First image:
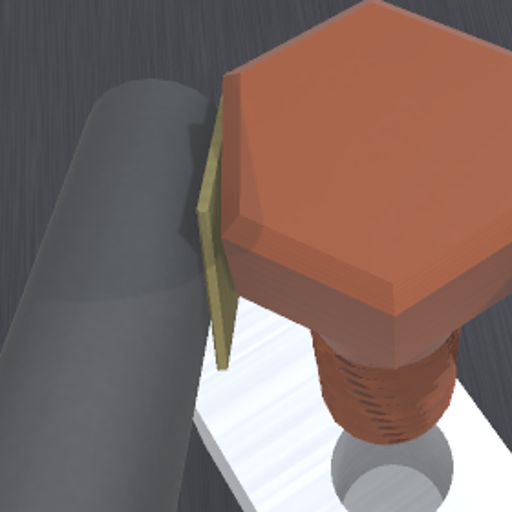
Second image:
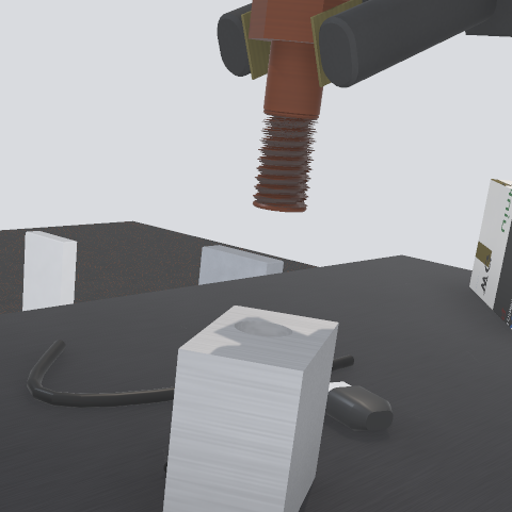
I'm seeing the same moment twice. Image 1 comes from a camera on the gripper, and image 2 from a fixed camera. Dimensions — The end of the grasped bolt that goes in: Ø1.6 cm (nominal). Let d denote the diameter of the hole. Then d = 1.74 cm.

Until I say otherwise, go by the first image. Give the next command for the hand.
It's lined up and straight, so slide it straight in.
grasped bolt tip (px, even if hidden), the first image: (387, 380)
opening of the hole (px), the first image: (392, 466)
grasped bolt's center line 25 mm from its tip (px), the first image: (385, 294)
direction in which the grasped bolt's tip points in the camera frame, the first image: [0.00, 0.55, 0.83]
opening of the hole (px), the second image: (263, 328)
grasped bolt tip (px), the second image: (279, 208)
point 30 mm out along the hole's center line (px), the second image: (276, 227)
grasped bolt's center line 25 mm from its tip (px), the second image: (290, 116)
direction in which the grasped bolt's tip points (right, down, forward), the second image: [-0.10, 0.94, 0.33]
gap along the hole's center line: 36 mm
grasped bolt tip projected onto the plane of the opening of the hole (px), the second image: (263, 329)
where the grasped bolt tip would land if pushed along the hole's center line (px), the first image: (389, 465)

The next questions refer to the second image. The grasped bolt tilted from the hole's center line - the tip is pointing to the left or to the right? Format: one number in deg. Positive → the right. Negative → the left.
0
